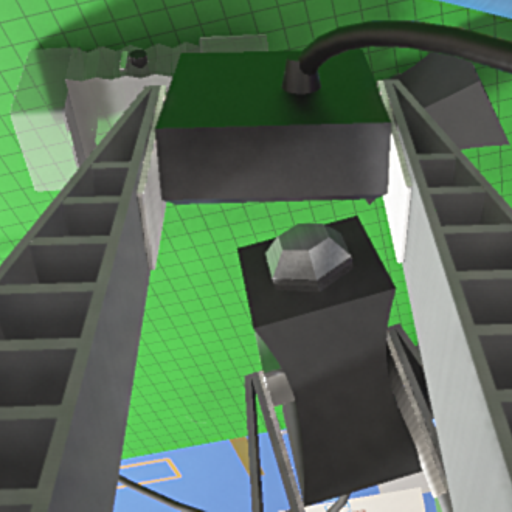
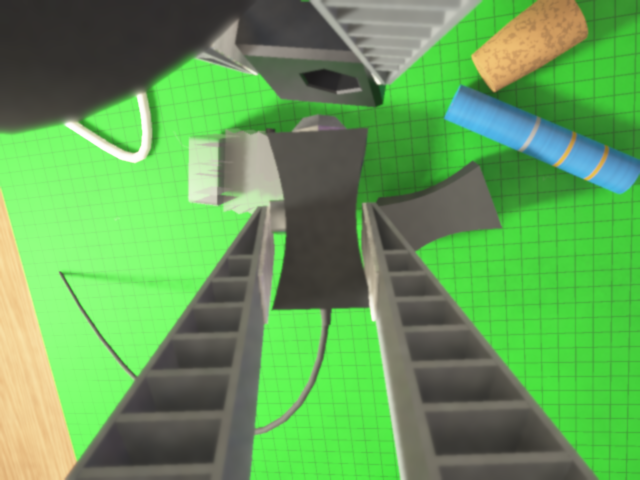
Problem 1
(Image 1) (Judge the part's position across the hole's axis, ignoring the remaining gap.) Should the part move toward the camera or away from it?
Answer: away
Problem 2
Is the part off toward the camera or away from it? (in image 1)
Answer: toward
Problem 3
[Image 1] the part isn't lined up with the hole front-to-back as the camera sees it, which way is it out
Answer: forward, toward the camera
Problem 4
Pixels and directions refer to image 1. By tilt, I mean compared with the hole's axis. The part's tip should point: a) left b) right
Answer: b
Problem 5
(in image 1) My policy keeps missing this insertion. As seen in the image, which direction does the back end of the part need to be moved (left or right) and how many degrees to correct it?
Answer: Left, 11 degrees
